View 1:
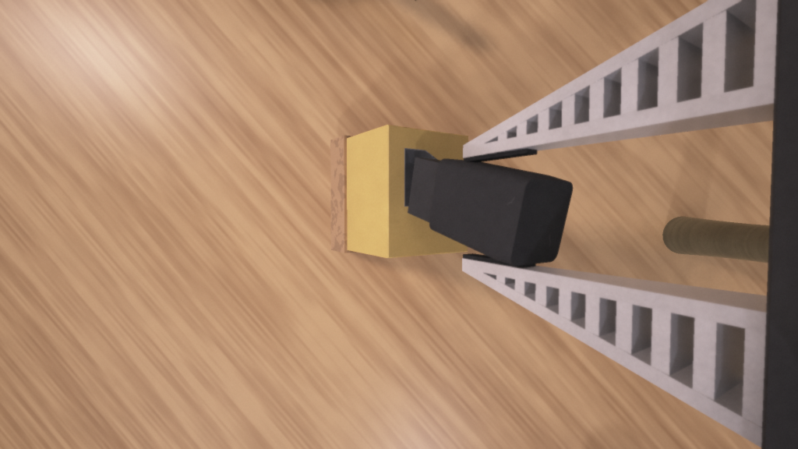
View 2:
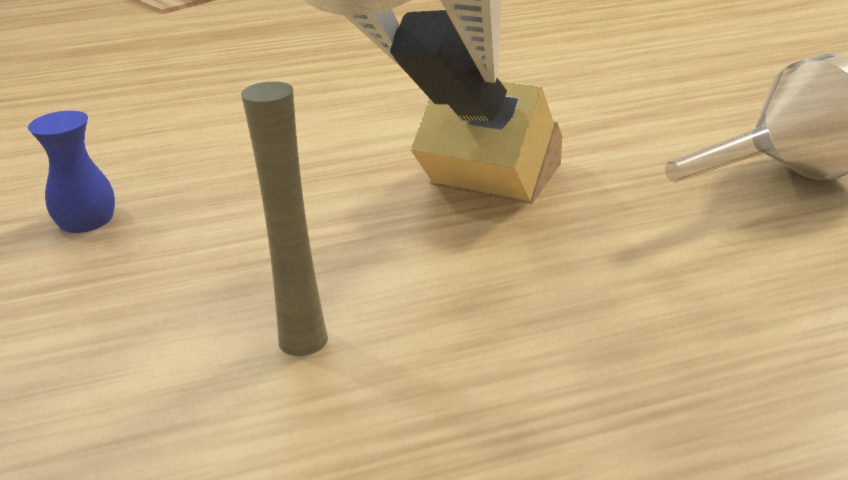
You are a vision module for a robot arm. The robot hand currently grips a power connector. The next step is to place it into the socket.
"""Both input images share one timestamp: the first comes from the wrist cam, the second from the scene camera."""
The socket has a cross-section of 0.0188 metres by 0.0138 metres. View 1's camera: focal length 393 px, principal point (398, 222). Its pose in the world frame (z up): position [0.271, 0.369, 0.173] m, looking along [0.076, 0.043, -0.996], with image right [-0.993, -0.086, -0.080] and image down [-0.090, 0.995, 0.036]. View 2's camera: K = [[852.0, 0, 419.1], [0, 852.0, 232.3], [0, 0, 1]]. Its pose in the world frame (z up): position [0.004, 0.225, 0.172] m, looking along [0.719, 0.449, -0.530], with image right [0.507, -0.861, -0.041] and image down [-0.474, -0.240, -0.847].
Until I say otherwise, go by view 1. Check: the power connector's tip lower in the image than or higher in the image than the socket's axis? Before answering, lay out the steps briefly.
Tip at (427, 186), socket at (421, 178)
Gap along the axis ≈ 3.1 mm
Pushed straight in, it lands at (421, 186)
Its miss has a component of 8.2 px down in the image
Scale that way ≈ 2.94 px/mm
Offset = 8.2 / 2.94 = 2.8 mm
Answer: lower

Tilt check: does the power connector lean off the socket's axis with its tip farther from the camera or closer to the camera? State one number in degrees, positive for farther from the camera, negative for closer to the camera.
2

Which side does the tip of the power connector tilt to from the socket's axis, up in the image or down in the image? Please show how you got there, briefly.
Tip at (427, 186)
30 mm back along its center line: (491, 206)
If it were straight, that would be at (494, 180)
The difference has a component of 25.2 px down in the image
At about 3.67 px/mm, that's 25.2 / 3.67 = 6.9 mm
Its rear end leans asin(6.9 / 30) = 13° that way, so its tip points up in the image
Answer: up

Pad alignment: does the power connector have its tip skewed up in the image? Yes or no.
yes

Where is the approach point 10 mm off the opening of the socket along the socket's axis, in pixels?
(440, 176)

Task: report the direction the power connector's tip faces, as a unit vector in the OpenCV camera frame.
[-0.52, -0.26, 0.81]

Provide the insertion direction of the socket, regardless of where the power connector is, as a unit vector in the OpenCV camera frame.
[-0.55, -0.03, 0.83]

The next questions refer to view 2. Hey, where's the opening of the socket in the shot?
(490, 110)

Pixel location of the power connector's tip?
(481, 105)

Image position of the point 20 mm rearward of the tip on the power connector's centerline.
(457, 76)

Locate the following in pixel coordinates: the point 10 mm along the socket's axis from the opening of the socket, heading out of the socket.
(484, 97)

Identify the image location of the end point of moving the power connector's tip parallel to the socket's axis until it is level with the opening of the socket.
(483, 109)

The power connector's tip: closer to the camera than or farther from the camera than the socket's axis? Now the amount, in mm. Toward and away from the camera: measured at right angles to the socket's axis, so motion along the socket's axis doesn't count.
1.7 mm farther

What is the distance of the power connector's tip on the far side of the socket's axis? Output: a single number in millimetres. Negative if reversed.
1.7
